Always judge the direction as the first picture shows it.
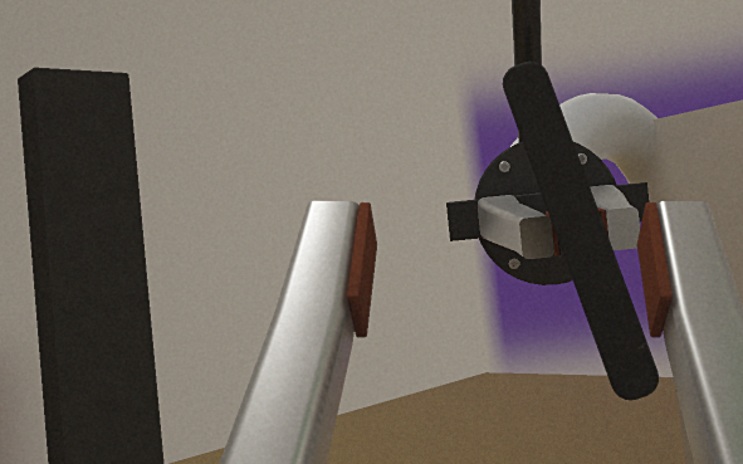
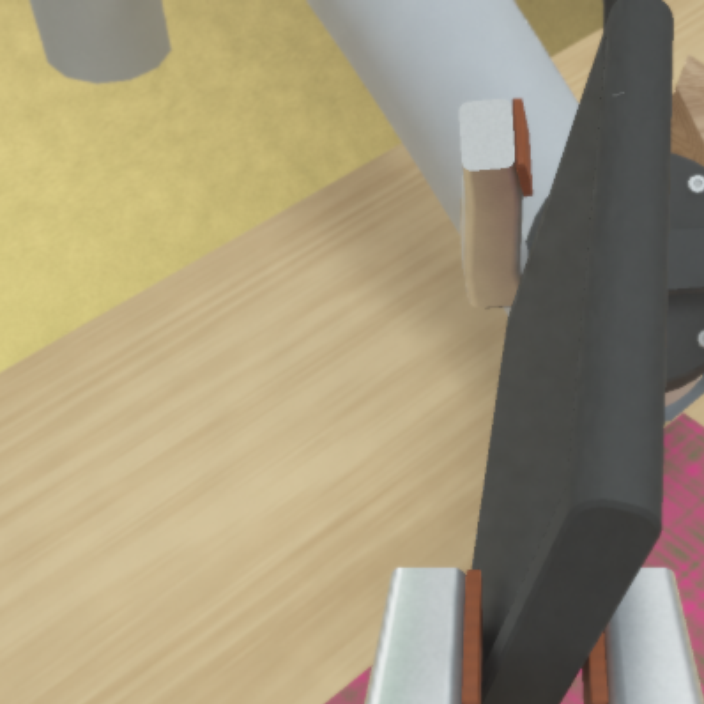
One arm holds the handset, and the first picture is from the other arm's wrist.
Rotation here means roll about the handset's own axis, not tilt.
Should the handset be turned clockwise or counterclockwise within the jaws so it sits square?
Clockwise
